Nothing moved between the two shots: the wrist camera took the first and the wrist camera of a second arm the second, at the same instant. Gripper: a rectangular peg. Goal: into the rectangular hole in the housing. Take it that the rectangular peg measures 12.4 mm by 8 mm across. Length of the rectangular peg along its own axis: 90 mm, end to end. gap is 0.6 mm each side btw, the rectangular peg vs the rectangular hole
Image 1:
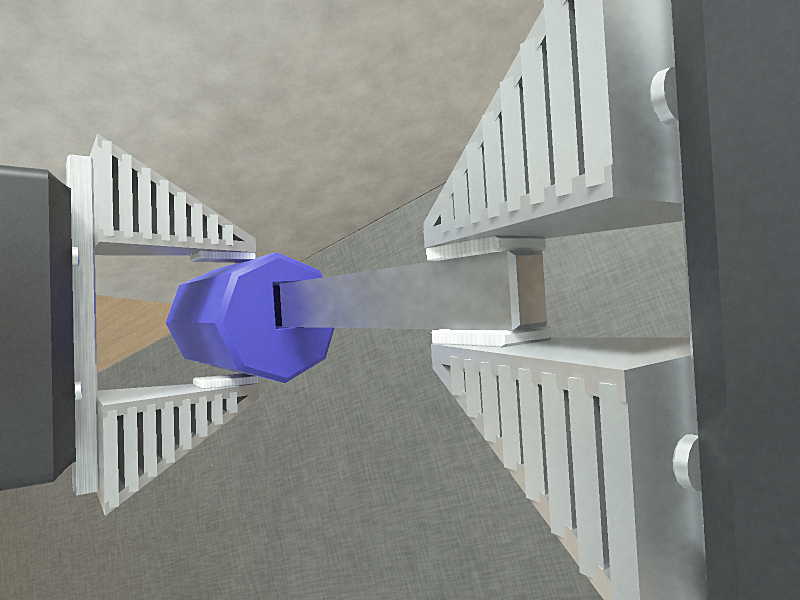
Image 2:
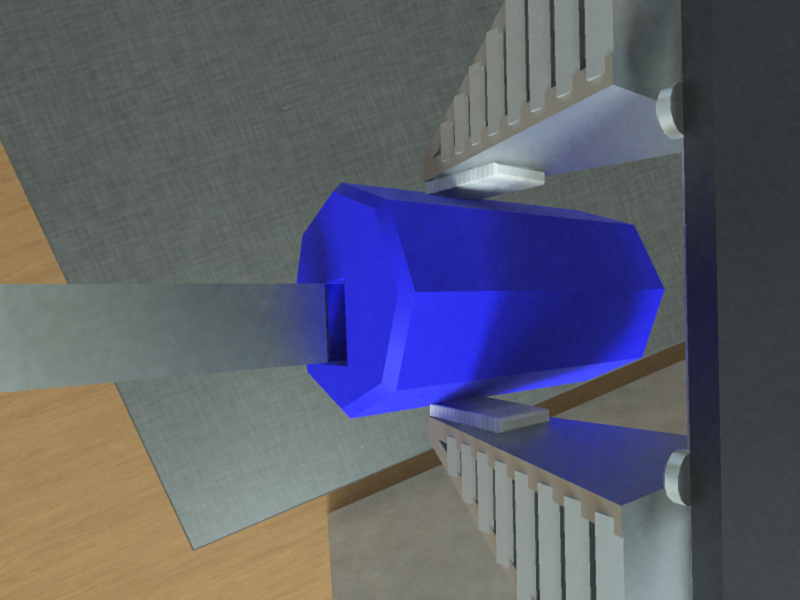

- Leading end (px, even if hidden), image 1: (292, 304)
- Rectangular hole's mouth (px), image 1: (289, 304)
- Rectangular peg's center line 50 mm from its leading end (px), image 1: (387, 298)
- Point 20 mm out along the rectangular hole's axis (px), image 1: (320, 302)
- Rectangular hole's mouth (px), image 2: (331, 322)
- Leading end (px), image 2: (319, 323)
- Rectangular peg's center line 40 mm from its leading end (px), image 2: (21, 336)
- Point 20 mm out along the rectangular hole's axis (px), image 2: (208, 328)
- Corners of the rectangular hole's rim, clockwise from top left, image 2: (318, 283), (343, 279), (346, 364), (321, 362)
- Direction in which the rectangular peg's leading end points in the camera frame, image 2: [0.83, -0.02, 0.56]
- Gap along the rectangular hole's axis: 2.2 mm
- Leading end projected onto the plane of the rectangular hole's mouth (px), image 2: (331, 322)
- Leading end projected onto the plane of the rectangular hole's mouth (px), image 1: (289, 304)

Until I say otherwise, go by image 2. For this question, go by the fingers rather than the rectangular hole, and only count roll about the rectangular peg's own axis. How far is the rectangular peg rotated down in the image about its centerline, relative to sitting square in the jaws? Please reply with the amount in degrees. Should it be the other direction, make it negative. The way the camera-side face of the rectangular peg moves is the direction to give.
0

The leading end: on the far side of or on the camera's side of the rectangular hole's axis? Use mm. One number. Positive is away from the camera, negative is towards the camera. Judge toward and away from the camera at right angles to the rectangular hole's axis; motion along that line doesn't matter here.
0.0

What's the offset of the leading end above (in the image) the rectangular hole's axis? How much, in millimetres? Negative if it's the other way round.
0.0
